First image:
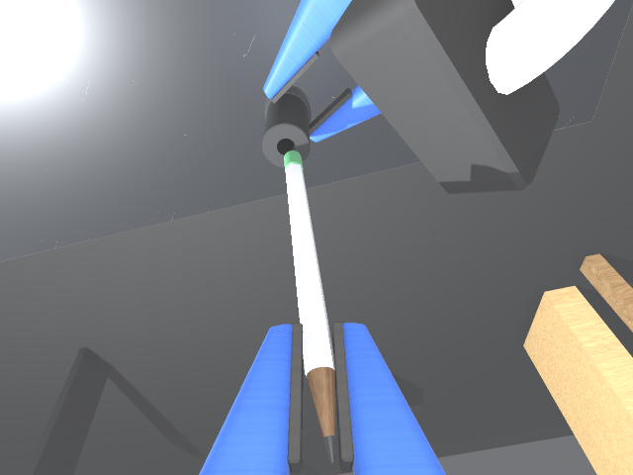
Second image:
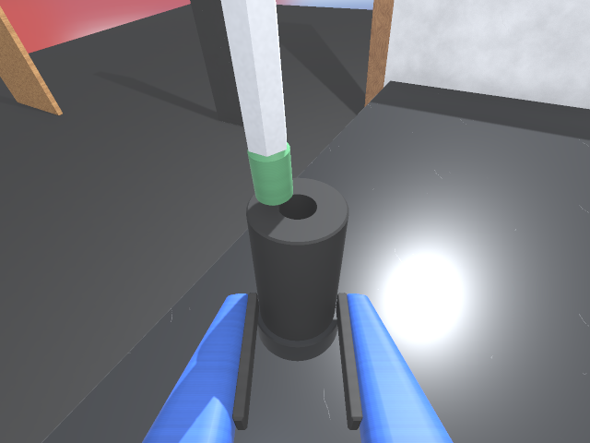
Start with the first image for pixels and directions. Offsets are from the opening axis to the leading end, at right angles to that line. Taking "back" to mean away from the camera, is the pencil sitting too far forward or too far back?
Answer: too far back
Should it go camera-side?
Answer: Yes.
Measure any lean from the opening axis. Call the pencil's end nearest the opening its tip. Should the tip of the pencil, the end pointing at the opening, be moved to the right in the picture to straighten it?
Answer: Yes
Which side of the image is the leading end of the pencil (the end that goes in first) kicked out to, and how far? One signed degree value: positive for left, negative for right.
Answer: 4.1°
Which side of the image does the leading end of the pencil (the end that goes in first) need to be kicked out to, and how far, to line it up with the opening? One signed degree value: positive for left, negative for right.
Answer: -4.1°
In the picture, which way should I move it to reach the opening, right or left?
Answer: left
